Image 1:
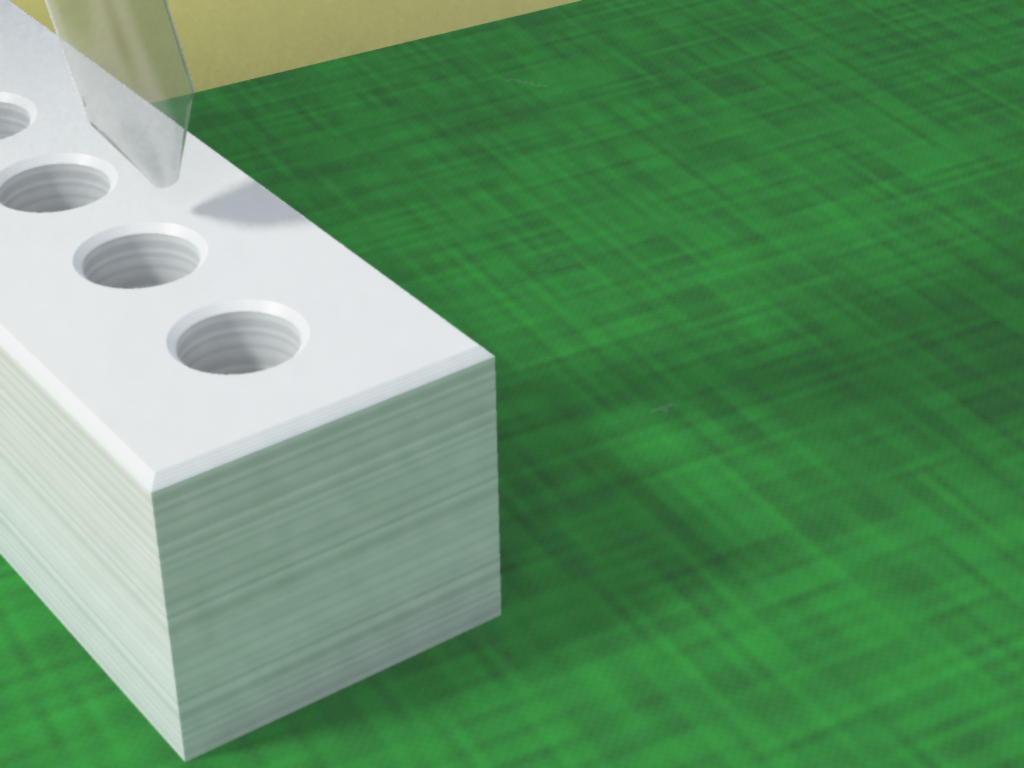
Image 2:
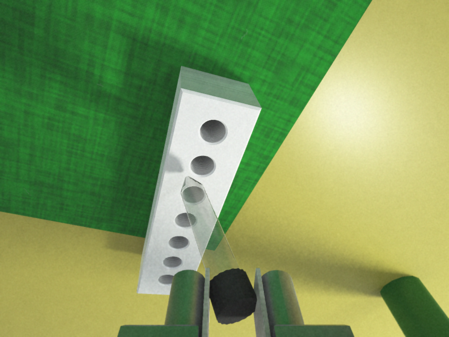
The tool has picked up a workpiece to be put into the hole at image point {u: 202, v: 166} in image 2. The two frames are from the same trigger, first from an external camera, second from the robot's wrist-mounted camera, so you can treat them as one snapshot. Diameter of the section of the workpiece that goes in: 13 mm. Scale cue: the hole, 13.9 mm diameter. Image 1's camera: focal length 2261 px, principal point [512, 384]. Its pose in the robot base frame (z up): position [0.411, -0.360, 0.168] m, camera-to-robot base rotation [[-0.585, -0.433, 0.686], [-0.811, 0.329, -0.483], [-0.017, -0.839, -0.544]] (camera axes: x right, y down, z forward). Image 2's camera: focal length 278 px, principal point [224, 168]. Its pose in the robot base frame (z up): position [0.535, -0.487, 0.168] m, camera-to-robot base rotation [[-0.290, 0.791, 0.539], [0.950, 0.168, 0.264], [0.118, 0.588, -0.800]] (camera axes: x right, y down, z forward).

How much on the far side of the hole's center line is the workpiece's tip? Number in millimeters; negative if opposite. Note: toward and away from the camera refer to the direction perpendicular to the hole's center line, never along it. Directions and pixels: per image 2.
4
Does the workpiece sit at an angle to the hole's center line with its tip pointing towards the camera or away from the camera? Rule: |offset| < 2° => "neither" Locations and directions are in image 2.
neither
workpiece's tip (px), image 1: [165, 179]
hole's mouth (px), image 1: [140, 254]
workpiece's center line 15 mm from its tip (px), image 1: [131, 76]
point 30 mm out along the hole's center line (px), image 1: [111, 17]
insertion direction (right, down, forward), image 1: [0.02, 0.84, 0.54]
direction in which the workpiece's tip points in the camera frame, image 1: [0.16, 0.73, 0.66]
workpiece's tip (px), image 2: [187, 178]
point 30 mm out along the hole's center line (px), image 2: [205, 202]
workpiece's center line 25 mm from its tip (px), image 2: [199, 208]
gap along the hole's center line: 5 mm
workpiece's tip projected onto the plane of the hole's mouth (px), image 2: [187, 173]
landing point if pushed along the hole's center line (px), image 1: [169, 215]
